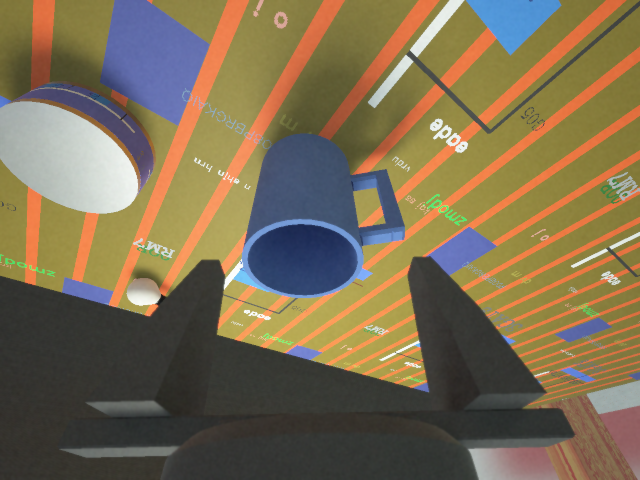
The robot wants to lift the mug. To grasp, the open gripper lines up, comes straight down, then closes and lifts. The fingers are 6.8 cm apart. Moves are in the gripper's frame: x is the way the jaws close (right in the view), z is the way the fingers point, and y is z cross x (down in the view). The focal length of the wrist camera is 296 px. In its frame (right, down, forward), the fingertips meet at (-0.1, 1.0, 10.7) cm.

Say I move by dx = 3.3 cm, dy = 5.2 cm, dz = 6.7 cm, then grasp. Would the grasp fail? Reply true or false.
false

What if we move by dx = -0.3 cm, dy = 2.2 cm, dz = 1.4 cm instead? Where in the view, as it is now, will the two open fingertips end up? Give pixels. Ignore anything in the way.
(233, 274) and (385, 271)

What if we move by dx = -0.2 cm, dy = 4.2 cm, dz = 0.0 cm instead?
(240, 325) and (386, 323)

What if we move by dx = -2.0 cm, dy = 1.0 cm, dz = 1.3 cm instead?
(187, 258) and (350, 256)

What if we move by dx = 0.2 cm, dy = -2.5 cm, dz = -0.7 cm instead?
(203, 230) and (442, 227)

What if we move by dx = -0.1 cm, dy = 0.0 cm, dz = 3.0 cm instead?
(233, 214) and (391, 212)

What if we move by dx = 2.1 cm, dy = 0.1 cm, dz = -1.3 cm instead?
(277, 297) and (479, 294)

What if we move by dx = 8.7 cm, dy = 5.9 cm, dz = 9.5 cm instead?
(388, 215) and (481, 213)

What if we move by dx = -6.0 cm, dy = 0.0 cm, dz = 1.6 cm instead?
(77, 238) and (250, 236)
